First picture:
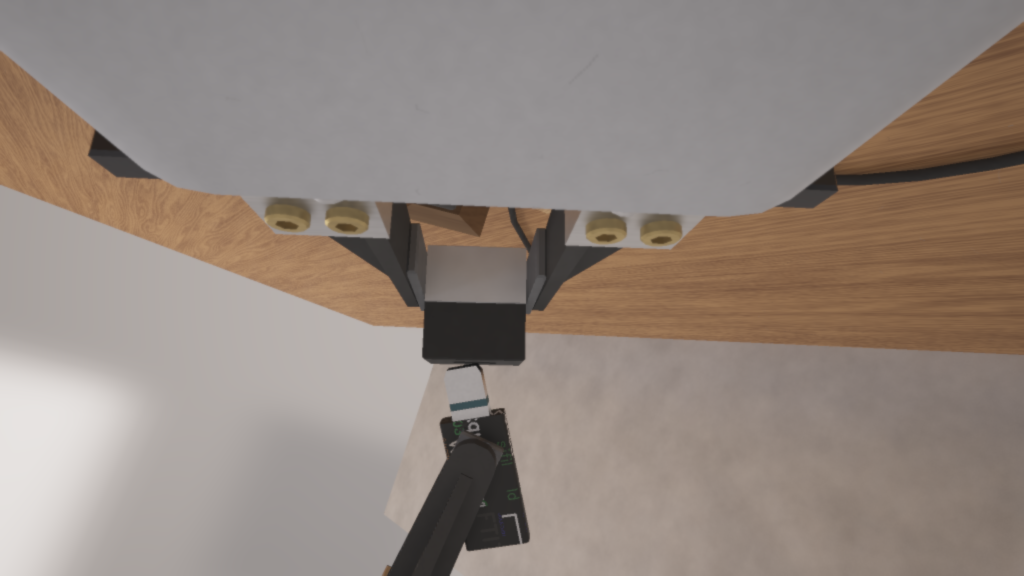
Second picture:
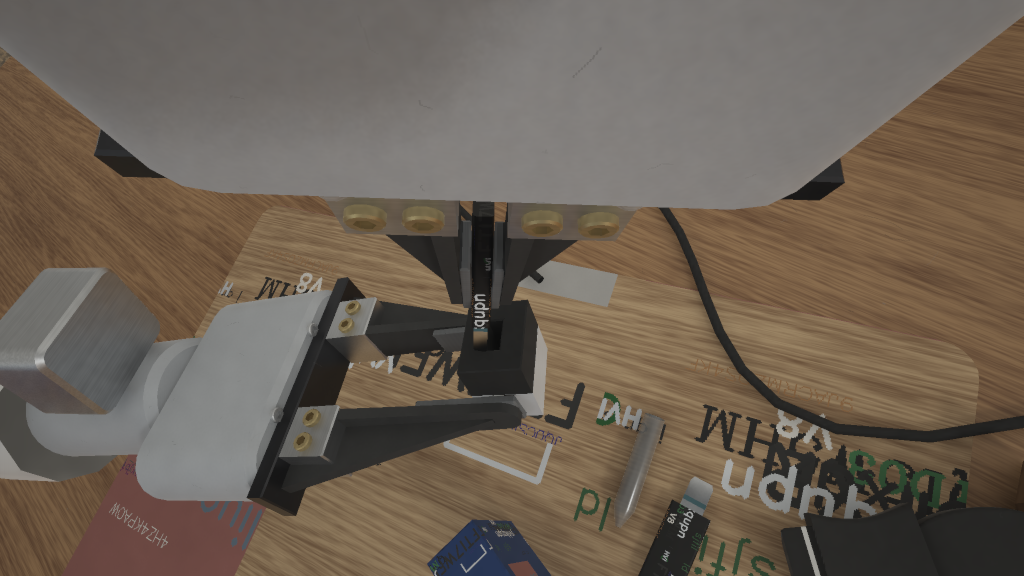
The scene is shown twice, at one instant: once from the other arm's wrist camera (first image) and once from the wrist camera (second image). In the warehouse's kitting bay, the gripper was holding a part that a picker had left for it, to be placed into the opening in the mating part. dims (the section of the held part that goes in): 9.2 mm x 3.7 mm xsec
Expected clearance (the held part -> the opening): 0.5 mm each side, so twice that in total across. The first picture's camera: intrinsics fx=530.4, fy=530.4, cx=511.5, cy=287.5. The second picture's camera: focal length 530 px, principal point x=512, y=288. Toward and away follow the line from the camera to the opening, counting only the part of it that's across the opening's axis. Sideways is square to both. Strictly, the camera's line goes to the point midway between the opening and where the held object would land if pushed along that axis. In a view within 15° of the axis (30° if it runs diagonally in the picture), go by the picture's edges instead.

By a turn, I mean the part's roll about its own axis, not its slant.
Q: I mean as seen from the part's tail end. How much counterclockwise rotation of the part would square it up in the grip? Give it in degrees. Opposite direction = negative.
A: 0

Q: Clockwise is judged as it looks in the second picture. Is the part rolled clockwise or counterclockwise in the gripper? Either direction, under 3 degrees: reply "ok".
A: ok

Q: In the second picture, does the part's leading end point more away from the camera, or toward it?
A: Away
